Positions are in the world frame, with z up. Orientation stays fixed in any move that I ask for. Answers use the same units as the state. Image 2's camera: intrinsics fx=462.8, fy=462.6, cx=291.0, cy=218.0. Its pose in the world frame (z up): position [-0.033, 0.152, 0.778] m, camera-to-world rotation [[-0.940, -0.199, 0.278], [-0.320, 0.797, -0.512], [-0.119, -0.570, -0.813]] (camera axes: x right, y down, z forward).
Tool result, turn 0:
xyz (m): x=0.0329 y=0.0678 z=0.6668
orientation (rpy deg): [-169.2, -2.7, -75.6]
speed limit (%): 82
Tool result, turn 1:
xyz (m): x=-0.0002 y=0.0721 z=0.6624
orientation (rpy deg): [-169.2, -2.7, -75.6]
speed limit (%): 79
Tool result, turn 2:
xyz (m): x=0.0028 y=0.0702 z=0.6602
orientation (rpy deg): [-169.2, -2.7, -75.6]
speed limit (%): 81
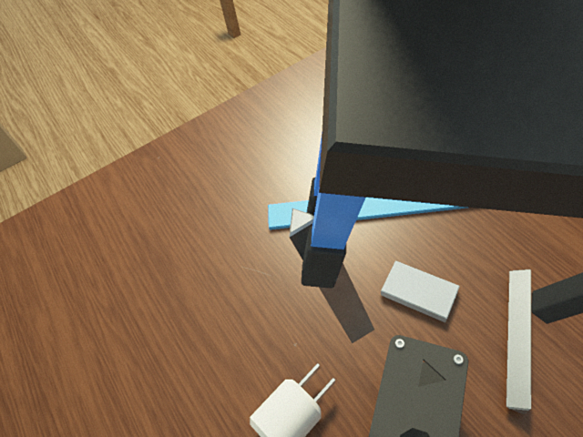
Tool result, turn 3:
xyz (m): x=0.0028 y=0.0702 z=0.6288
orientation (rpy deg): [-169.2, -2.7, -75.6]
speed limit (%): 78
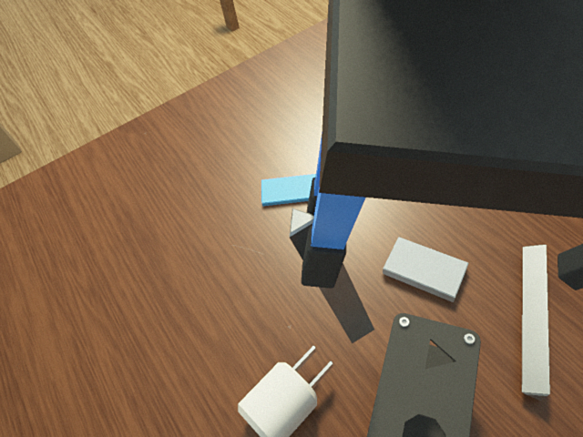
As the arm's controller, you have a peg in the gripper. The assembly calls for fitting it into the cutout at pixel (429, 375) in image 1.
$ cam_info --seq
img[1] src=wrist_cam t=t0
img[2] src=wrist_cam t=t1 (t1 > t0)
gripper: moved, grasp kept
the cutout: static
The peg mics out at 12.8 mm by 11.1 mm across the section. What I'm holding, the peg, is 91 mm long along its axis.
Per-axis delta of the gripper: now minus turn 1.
x=0.0030 y=-0.0019 z=-0.0336
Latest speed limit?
78%
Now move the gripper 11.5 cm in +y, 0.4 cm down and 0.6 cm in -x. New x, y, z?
x=-0.0032 y=0.1852 z=0.6248
